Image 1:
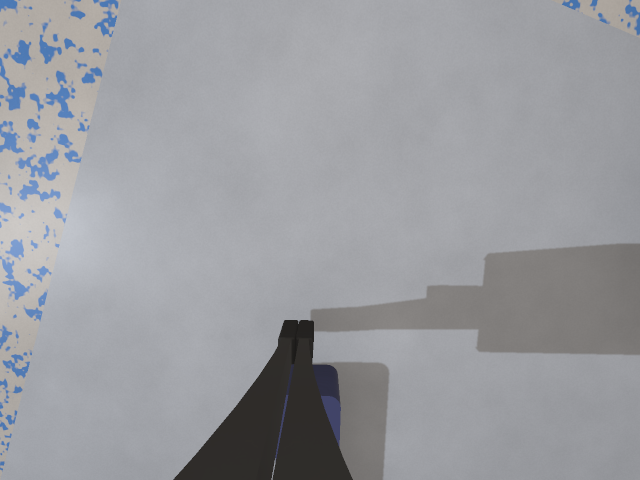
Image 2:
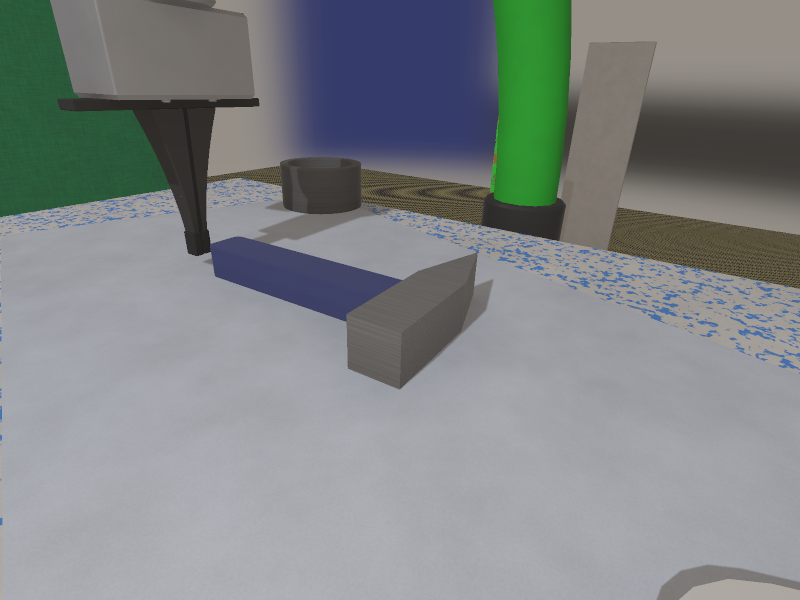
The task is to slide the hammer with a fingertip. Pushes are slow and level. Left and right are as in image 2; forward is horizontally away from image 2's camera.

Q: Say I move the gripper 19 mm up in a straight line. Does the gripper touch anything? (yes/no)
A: no
